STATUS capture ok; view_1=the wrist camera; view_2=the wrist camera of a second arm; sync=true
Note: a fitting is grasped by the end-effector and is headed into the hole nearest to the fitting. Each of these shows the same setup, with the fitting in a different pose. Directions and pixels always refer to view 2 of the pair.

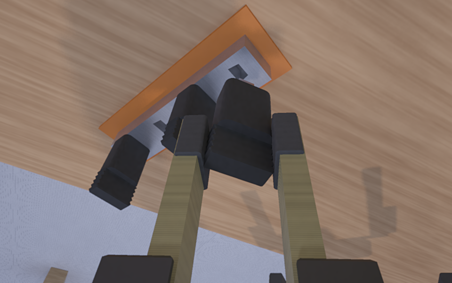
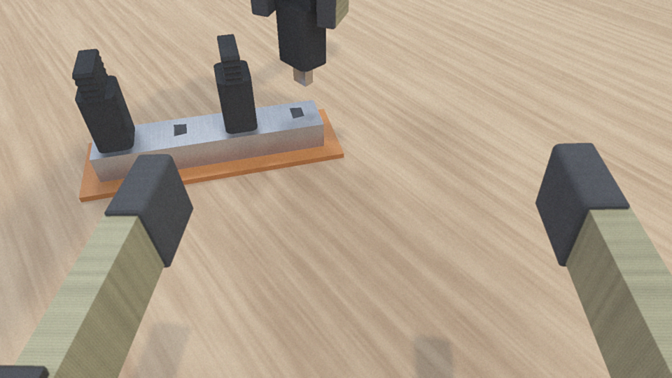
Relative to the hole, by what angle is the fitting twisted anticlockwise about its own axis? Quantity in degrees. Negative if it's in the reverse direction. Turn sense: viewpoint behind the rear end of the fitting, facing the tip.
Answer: +28

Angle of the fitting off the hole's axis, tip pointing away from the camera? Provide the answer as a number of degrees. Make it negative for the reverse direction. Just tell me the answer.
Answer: -2

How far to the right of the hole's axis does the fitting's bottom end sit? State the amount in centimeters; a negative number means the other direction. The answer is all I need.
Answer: +0.5

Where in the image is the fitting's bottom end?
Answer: [303, 81]

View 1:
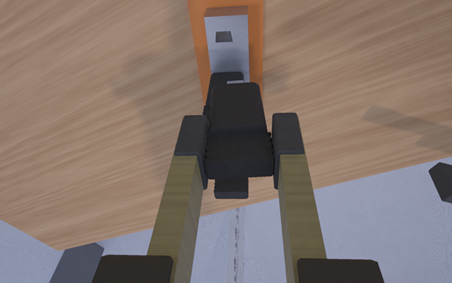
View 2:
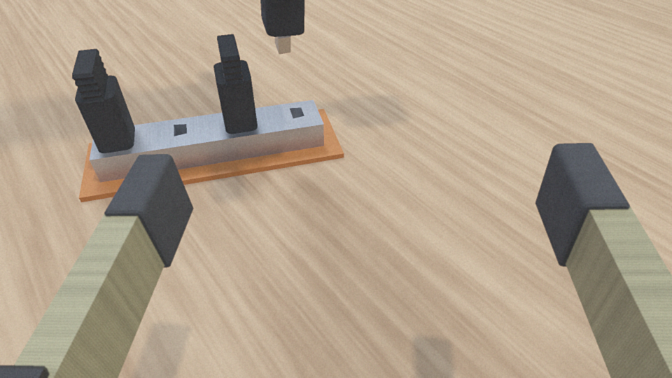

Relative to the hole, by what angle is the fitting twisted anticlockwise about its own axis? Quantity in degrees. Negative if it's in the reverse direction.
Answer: 0

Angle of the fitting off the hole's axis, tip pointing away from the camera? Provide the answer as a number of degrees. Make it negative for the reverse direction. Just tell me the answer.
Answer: +3

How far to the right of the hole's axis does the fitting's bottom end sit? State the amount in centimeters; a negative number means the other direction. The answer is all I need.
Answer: -0.5

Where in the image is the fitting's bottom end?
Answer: [282, 48]
